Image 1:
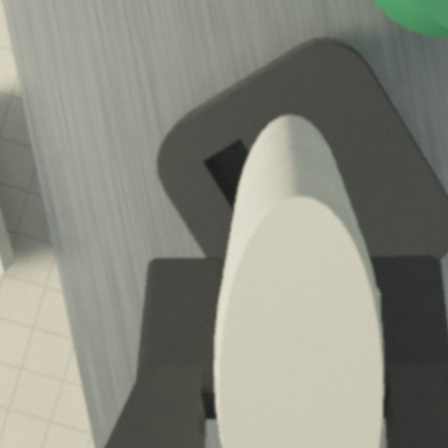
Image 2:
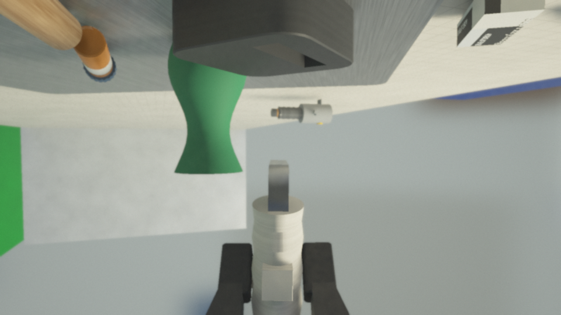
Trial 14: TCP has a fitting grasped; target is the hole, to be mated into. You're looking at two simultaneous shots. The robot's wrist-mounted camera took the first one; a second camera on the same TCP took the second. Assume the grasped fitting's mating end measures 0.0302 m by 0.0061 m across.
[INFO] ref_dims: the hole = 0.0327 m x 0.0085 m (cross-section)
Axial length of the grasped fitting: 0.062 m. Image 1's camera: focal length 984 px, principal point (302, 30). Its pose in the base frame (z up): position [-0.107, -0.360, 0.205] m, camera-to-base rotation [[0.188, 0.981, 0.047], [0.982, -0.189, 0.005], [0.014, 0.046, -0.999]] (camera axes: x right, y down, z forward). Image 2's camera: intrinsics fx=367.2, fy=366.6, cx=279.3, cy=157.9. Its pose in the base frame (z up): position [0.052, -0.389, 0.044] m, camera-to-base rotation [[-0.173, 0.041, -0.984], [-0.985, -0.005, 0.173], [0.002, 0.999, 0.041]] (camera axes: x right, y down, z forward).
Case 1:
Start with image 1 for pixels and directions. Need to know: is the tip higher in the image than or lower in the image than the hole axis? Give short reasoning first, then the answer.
Tip at (289, 231), hole at (265, 221)
Gap along the axis ≈ 33.2 mm
Pushed straight in, it lands at (289, 188)
Its miss has a component of 33.4 px toward the top of the picture
Scale that way ≈ 5.16 px/mm
Offset = 33.4 / 5.16 = 6.5 mm
Answer: Higher
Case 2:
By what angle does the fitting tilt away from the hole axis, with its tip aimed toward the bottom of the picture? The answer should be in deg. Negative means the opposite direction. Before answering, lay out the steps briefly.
Tip at (289, 231)
50 mm back along its center line: (297, 346)
If it were straight, that would be at (290, 347)
The difference has a component of 1.0 px toward the top of the picture
At about 9.15 px/mm, that's 1.0 / 9.15 = 0.1 mm
Its back end leans asin(0.1 / 50) = 0° that way
Answer: 0
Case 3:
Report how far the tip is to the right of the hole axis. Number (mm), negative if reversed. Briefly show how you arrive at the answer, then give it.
Tip at (289, 231), hole at (265, 221)
Gap along the axis ≈ 33.2 mm
Pushed straight in, it lands at (289, 188)
Its miss has a component of 23.9 px to the right
Scale that way ≈ 5.2 px/mm
Offset = 23.9 / 5.2 = 4.6 mm
Answer: +4.6
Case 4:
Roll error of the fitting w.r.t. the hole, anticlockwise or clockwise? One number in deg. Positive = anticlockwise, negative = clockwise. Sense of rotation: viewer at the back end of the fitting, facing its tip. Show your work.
Across its tip, its midline runs from (271, 231) to (308, 231)
Matched to the hole, that would run from (274, 241) to (305, 222)
So it's rolled about 31° clockwise
Answer: -31
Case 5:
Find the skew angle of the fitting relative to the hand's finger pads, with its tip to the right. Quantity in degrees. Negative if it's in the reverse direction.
-1
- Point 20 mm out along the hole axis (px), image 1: (263, 249)
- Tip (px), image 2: (278, 162)
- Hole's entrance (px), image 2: (293, 57)
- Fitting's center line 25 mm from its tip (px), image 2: (277, 236)
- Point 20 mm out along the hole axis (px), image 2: (293, 121)
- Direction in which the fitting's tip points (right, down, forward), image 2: [0.01, -1.00, -0.04]
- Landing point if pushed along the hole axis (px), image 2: (278, 61)
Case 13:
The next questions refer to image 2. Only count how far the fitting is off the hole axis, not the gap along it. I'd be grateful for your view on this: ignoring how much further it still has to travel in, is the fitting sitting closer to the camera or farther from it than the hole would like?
farther
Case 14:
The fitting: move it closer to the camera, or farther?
Closer
